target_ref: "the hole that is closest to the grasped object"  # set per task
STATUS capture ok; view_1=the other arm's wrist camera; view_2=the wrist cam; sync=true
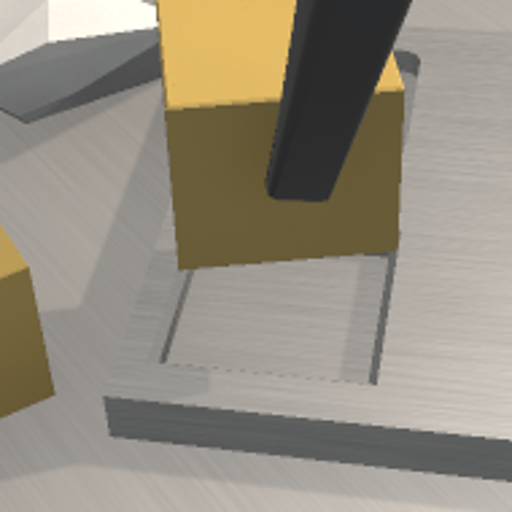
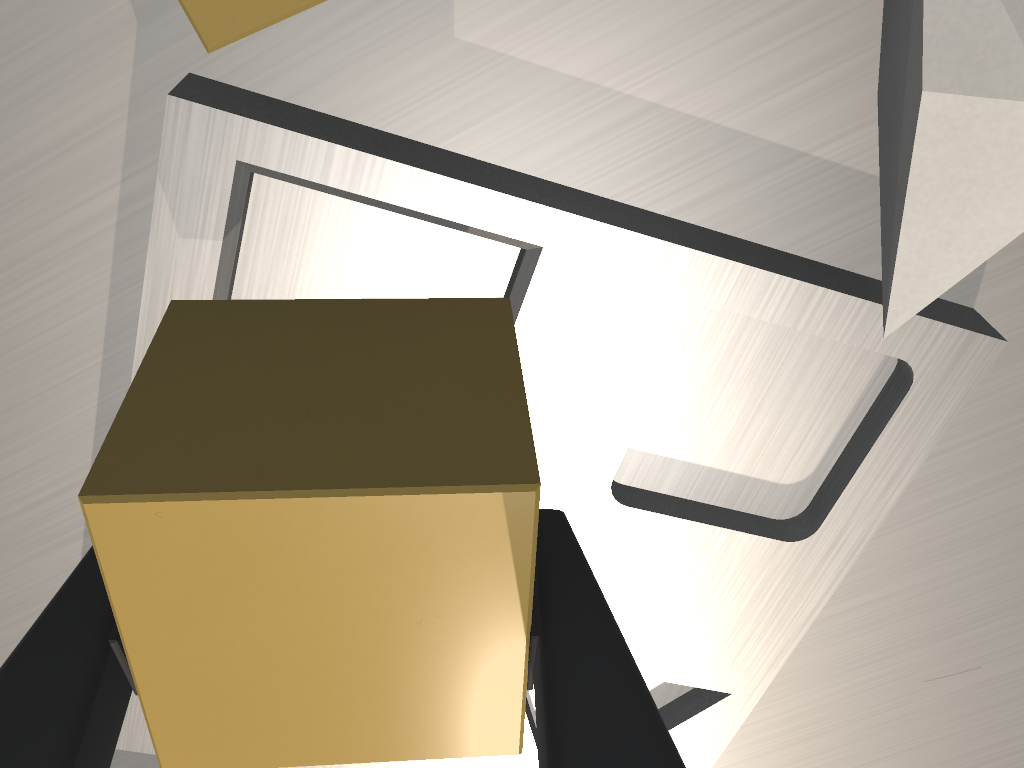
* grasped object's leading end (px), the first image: (276, 195)
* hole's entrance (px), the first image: (279, 293)
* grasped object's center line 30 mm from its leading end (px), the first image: (273, 72)
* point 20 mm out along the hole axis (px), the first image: (275, 223)
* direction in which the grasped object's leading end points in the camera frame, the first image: [0.05, 0.78, 0.62]
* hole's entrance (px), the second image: (359, 336)
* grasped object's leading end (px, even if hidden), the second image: (353, 430)
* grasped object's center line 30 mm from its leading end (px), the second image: (337, 587)
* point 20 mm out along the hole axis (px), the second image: (347, 403)
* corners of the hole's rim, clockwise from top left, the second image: (247, 176), (527, 254), (450, 466), (205, 411)
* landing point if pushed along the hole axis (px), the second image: (368, 339)
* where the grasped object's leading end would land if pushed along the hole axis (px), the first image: (280, 288)
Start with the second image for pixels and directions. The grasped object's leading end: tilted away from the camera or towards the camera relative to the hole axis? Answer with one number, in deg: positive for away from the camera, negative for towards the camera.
-1.0
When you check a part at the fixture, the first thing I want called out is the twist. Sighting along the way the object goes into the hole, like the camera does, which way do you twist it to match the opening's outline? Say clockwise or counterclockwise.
clockwise
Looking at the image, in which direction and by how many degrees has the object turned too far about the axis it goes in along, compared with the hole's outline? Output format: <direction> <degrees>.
counterclockwise 16.2
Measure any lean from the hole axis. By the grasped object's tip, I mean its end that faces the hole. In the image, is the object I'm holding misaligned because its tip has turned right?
No
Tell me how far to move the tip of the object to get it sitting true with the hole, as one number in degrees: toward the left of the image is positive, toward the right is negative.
-2.0°
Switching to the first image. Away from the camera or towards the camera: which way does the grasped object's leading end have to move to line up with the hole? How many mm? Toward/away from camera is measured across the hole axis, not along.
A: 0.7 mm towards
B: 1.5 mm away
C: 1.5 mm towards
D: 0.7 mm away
C
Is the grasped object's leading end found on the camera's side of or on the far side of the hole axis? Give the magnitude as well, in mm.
far side, 1.5 mm
